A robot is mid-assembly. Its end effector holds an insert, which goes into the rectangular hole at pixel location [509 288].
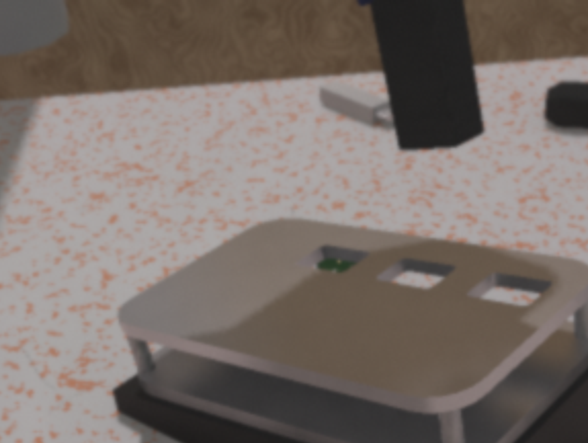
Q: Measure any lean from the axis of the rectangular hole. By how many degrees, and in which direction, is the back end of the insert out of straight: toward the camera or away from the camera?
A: 7°, away from the camera
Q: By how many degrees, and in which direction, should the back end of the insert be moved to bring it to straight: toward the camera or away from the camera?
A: 7°, toward the camera
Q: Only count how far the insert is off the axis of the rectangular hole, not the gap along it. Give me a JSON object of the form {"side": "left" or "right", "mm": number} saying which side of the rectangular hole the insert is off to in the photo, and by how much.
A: {"side": "left", "mm": 12.1}
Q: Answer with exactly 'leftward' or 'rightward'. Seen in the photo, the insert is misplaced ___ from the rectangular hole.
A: leftward
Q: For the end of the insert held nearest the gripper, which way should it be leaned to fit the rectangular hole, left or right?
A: right
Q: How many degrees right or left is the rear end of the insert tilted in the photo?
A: 3° left.
